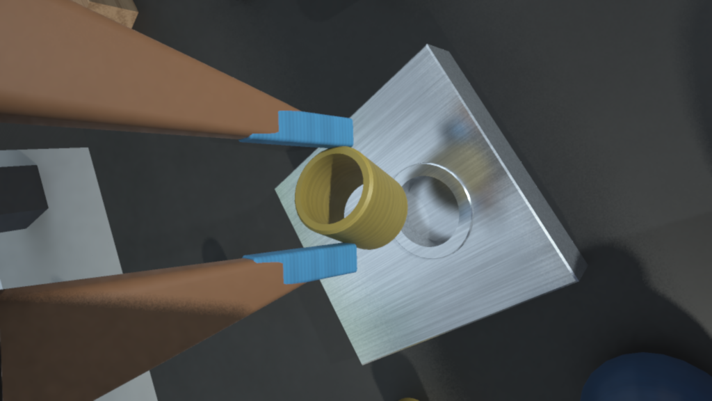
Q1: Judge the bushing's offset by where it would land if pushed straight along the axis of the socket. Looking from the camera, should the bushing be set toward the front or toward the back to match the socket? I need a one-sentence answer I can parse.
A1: It should be set toward the front.
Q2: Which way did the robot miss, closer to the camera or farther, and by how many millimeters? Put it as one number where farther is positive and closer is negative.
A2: +7.2 mm
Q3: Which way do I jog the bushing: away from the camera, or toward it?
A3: toward
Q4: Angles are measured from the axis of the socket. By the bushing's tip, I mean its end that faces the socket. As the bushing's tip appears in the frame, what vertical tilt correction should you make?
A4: Tip tilted up
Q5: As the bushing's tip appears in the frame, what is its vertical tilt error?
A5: Tip tilted down
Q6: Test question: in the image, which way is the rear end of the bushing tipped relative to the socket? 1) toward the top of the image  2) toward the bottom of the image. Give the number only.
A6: 1
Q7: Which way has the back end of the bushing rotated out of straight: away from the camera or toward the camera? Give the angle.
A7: Toward the camera, 14°
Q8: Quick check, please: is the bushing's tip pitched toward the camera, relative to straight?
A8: No
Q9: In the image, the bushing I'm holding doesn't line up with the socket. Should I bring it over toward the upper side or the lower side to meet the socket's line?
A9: lower
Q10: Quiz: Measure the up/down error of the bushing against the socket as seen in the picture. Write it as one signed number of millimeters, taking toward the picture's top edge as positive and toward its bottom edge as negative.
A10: +6.2 mm
